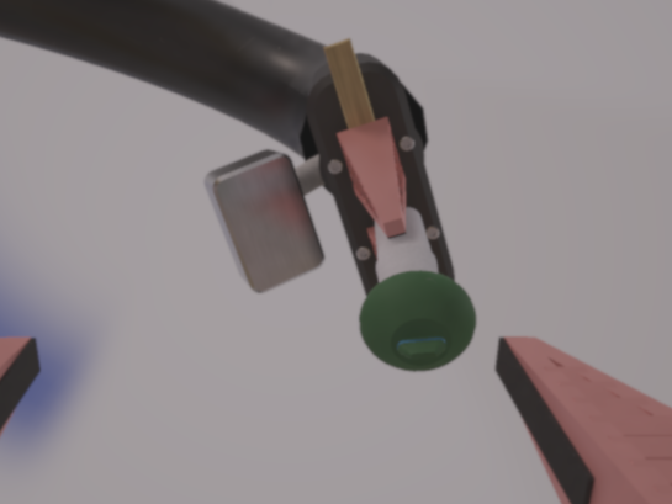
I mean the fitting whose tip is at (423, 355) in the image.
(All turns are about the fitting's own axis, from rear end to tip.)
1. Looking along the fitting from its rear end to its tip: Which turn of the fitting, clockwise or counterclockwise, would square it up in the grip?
clockwise

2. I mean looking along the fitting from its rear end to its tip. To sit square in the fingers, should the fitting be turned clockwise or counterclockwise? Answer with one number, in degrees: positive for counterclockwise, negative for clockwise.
-10

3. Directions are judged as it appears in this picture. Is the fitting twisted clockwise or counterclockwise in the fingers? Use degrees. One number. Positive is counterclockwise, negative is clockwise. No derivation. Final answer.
-10
